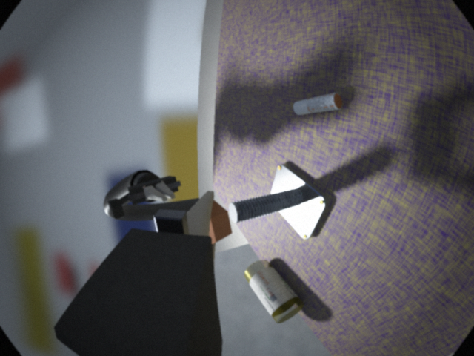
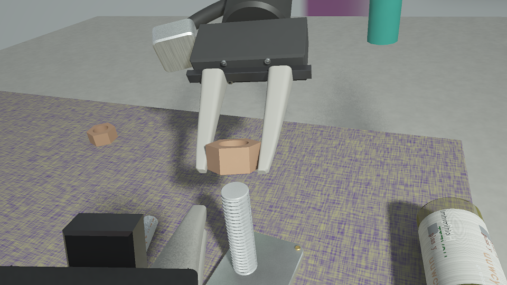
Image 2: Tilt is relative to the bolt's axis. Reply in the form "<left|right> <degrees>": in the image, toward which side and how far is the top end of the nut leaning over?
right 5

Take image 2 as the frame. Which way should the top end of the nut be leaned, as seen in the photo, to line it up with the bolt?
Left

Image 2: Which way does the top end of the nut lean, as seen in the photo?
Right

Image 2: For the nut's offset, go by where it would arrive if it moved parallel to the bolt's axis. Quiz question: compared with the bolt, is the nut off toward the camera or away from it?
Away from it

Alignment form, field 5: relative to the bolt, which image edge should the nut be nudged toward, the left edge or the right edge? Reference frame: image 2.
Left edge

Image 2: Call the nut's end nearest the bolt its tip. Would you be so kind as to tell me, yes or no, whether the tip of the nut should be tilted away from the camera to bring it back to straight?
Yes

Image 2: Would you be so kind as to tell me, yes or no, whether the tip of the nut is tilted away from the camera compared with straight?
No
